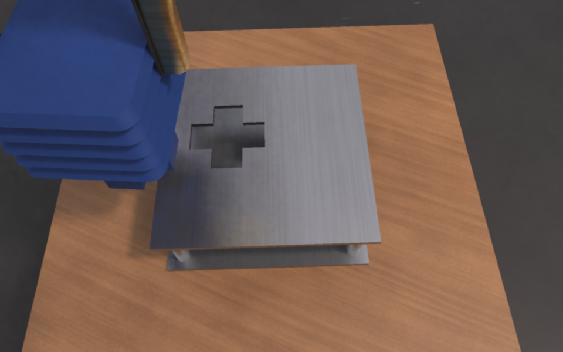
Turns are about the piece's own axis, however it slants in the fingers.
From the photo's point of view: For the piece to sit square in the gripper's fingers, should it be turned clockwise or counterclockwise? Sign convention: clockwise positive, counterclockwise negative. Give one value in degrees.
0

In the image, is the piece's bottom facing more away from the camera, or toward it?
away
